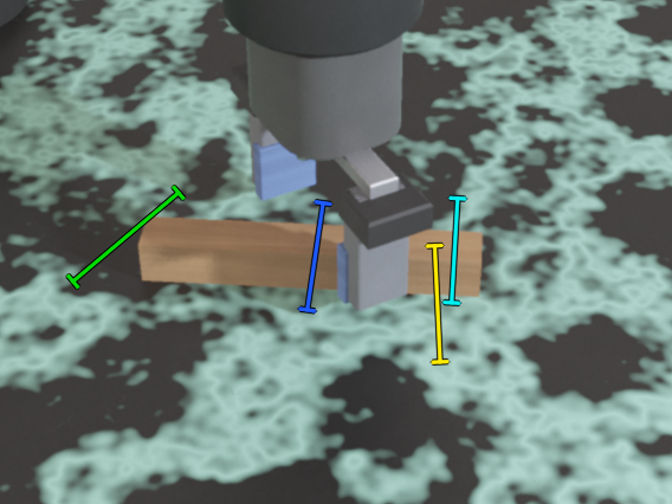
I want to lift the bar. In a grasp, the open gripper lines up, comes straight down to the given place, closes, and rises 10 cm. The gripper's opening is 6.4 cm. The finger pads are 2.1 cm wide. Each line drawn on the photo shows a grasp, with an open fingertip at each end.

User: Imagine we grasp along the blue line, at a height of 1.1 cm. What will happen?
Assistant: It's held firmly, and lifts cleanly.
